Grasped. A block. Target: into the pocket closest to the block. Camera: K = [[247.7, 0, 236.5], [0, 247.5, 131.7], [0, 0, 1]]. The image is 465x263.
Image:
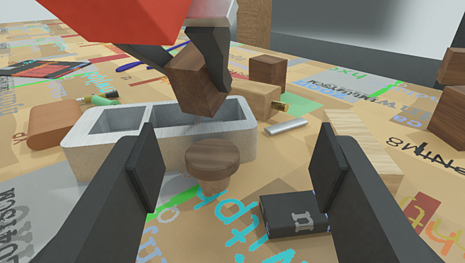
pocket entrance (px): [221, 109]
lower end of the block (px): [207, 100]
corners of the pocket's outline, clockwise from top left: [199, 101], [237, 98], [246, 119], [201, 123]
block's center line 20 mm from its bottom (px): [201, 79]
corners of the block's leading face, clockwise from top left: [203, 85], [231, 89], [212, 118], [182, 112]
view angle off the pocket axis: 64°
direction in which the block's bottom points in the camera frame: [0.15, 0.68, 0.71]
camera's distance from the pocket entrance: 19.1 cm
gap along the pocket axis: 0.0054 m
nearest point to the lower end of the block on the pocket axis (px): [220, 103]
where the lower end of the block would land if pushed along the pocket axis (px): [208, 107]
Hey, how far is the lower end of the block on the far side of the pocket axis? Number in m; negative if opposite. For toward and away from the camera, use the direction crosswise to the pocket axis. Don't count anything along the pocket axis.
0.0061
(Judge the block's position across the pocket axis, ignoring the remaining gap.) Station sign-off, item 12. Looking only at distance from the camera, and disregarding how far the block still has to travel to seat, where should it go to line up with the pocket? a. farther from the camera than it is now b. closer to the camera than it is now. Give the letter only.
b
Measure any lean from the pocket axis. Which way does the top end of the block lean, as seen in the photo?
Left
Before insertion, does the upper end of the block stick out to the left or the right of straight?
left
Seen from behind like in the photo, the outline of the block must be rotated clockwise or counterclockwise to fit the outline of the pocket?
counterclockwise
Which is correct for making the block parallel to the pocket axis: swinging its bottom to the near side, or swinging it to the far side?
near side
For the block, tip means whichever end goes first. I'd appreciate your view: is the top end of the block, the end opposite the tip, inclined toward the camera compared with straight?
Yes
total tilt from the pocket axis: 17°
